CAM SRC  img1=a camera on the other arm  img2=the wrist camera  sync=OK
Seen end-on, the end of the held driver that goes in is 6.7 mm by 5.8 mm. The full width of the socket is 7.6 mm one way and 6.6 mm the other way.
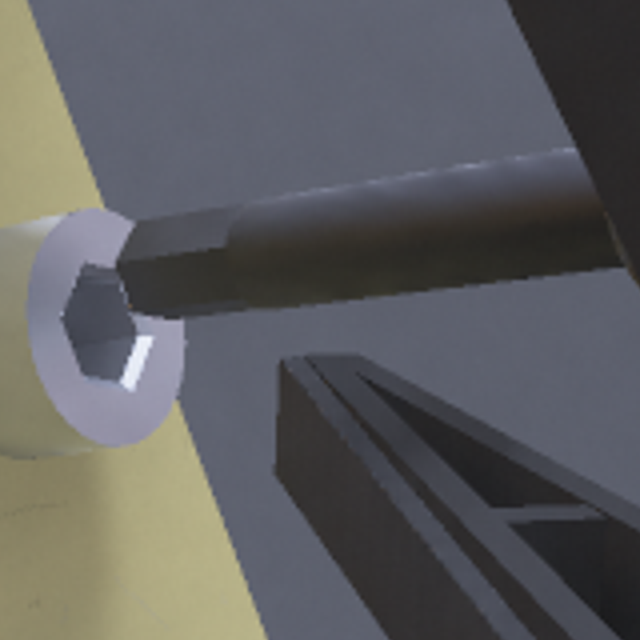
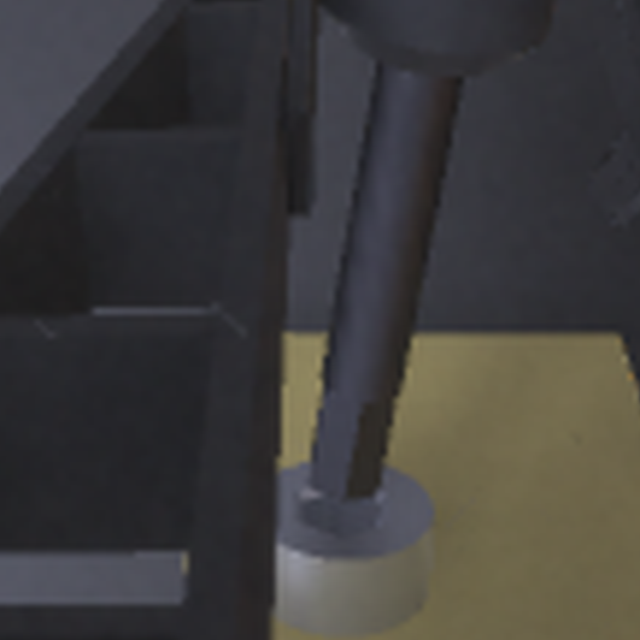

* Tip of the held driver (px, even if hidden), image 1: (148, 271)
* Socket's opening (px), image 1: (108, 327)
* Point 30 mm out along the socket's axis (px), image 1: (514, 253)
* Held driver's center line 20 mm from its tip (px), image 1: (393, 236)
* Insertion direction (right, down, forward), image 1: [-0.67, 0.10, 0.73]
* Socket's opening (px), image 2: (343, 507)
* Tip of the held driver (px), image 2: (342, 483)
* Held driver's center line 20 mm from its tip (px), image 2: (382, 271)
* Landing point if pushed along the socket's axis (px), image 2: (341, 527)
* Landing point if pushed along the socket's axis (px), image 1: (94, 282)
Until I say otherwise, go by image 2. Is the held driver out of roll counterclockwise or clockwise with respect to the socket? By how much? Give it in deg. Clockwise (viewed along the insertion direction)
1° clockwise
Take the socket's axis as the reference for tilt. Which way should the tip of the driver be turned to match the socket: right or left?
Right
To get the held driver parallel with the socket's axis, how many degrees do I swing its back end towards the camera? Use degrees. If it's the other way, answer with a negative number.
1
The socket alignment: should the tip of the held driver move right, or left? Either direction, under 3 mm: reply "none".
none
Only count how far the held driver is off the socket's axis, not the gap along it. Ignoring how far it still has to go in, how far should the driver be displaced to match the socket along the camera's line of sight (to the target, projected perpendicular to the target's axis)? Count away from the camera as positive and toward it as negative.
+3.0 mm
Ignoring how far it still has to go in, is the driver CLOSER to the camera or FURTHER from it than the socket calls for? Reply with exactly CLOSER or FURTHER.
CLOSER
